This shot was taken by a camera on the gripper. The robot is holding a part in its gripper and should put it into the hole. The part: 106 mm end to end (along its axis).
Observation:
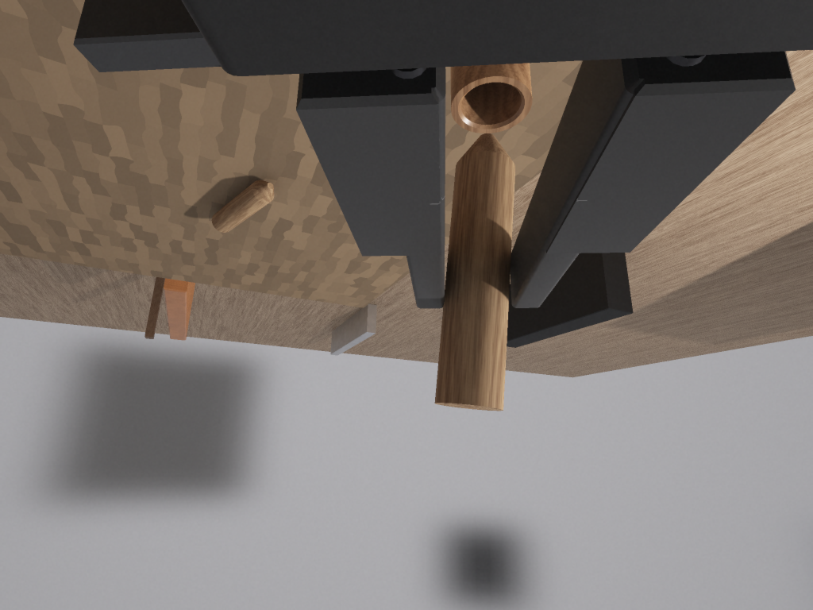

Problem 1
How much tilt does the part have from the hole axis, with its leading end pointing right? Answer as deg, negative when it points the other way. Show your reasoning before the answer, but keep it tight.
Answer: Leading end at x=487, y=138
50 mm back along its center line: x=479, y=253
If it were straight, that would be at x=491, y=252
The difference has a component of 12.7 px left
At about 2.72 px/mm, that's 12.7 / 2.72 = 4.7 mm
Its rear end leans asin(4.7 / 50) = 5° that way, so its leading end points right
So: 5
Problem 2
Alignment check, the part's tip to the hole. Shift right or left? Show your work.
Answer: Leading end at x=487, y=138, hole at x=491, y=107
Gap along the axis ≈ 12.1 mm
Pushed straight in, it lands at x=486, y=113
Its miss has a component of 5.1 px left
Scale that way ≈ 2.51 px/mm
Offset = 5.1 / 2.51 = 2.0 mm
So: right
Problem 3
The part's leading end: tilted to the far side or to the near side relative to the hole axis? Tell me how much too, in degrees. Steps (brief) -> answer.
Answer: Leading end at x=487, y=138
50 mm back along its center line: x=479, y=253
If it were straight, that would be at x=491, y=252
The difference has a component of 1.2 px to the far side
At about 1.09 px/mm, that's 1.2 / 1.09 = 1.1 mm
Its rear end leans asin(1.1 / 50) = 1° that way, so its leading end points to the near side
So: near side, 1 degree
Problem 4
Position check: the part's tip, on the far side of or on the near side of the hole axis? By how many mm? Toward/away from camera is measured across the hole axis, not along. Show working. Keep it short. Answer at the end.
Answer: Leading end at x=487, y=138, hole at x=491, y=107
Gap along the axis ≈ 12.1 mm
Pushed straight in, it lands at x=486, y=113
Its miss has a component of 5.7 px to the far side
Scale that way ≈ 1.71 px/mm
Offset = 5.7 / 1.71 = 3.3 mm
So: far side, 3.3 mm
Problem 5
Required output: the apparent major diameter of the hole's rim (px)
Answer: 61 px
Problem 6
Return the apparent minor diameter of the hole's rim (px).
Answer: 42 px
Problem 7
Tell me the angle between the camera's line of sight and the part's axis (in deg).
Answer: 54 degrees
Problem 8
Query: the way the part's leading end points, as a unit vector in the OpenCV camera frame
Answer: [0.11, -0.96, 0.26]
